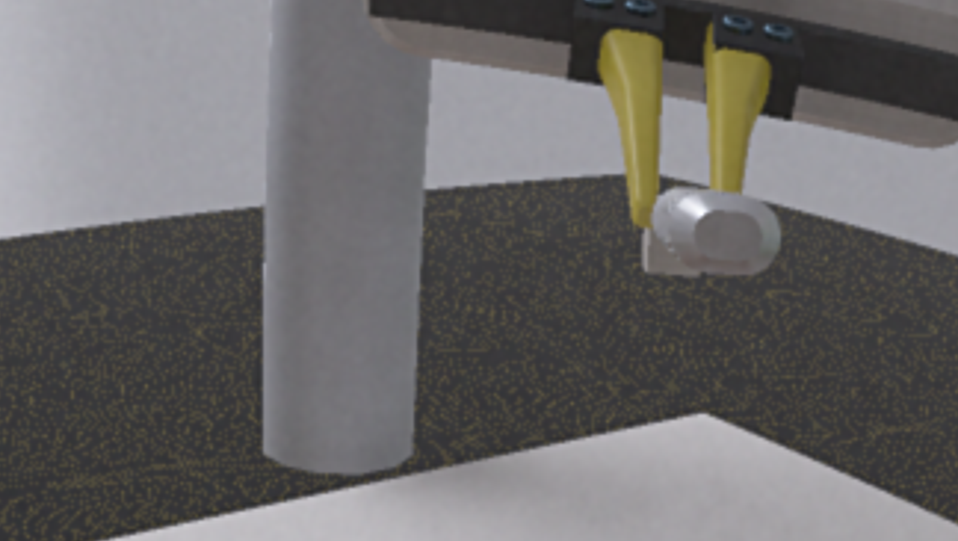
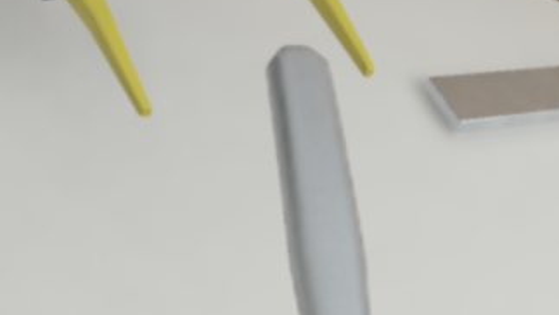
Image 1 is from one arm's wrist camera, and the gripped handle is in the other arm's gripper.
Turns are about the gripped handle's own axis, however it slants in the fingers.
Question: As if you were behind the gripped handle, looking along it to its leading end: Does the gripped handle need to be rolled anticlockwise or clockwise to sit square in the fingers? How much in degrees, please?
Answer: Anticlockwise, 6°

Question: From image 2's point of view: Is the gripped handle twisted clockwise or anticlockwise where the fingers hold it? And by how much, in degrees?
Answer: Clockwise, 6°
